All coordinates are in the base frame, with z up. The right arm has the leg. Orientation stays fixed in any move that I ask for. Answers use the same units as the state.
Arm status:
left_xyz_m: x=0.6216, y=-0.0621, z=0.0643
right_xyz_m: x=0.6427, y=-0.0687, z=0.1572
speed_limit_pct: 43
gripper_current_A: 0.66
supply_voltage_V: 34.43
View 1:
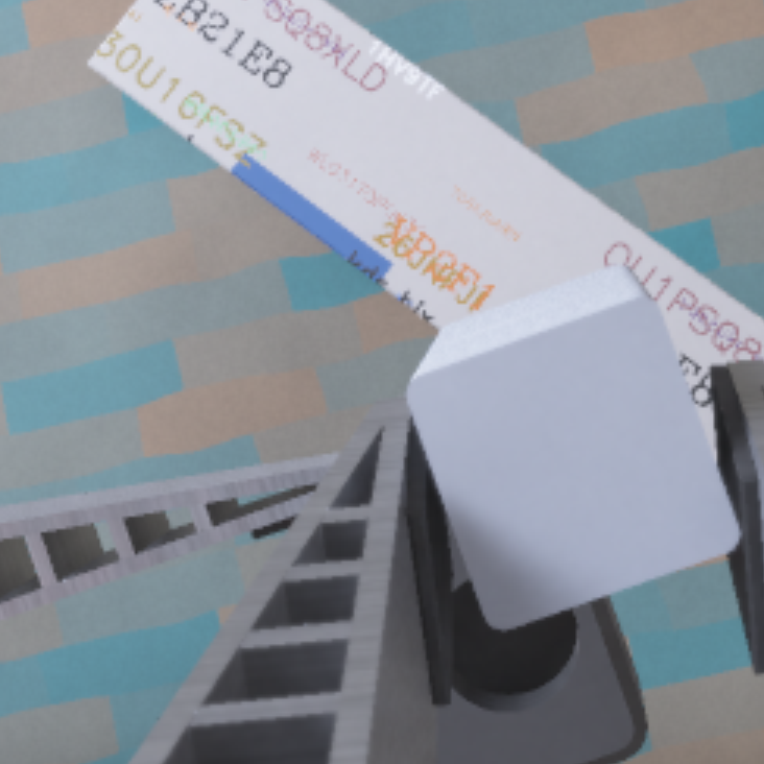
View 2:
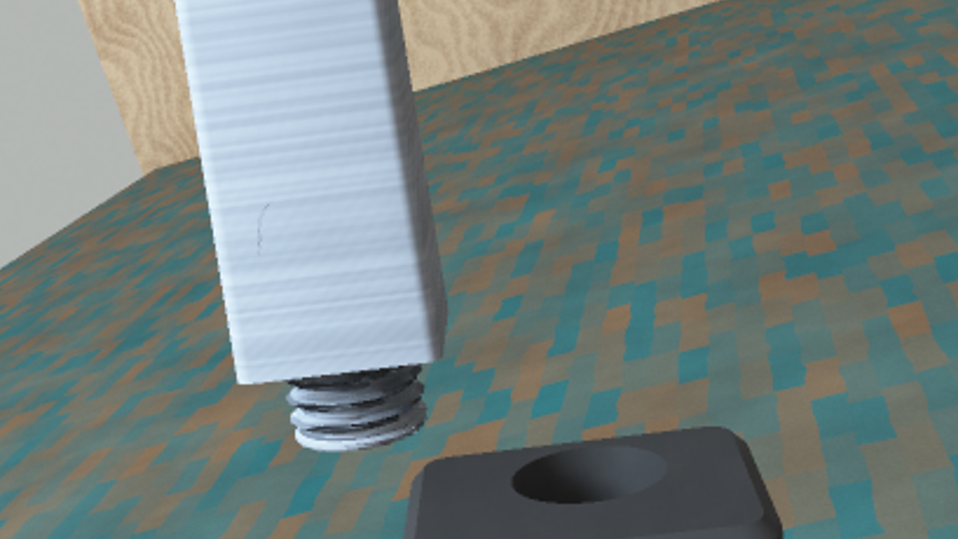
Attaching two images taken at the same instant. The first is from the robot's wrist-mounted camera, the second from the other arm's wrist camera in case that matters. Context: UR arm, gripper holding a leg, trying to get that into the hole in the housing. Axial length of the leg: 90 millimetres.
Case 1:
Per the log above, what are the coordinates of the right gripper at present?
x=0.6427, y=-0.0687, z=0.1572
